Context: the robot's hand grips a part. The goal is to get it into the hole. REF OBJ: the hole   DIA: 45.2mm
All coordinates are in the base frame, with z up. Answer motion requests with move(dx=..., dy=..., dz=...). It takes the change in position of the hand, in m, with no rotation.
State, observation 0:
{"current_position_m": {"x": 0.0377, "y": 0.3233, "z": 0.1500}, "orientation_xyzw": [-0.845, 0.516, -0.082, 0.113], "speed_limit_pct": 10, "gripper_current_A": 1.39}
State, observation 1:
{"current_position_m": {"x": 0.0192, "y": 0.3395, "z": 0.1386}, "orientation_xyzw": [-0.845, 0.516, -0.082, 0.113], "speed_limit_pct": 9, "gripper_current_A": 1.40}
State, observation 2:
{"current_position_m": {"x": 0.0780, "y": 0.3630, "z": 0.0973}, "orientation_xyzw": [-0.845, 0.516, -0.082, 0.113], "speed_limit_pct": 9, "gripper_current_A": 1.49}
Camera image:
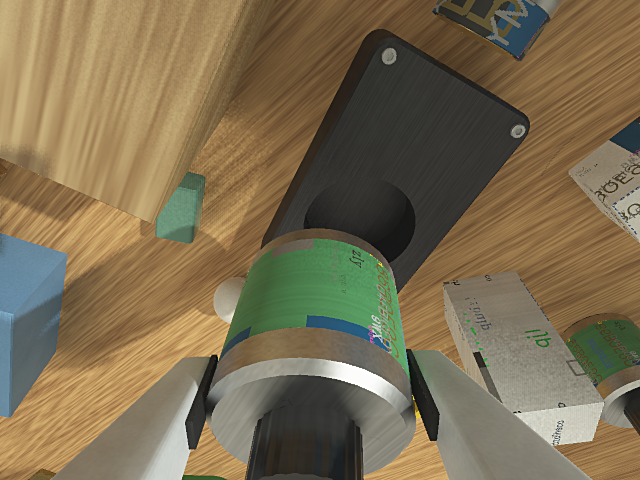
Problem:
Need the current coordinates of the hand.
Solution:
{"x": 0.0780, "y": 0.3630, "z": 0.0973}
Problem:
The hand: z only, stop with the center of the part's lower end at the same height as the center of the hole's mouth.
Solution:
move(dx=0.0000, dy=0.0000, dz=-0.0442)
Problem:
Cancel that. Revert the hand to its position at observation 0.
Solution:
move(dx=-0.0403, dy=-0.0397, dz=0.0527)
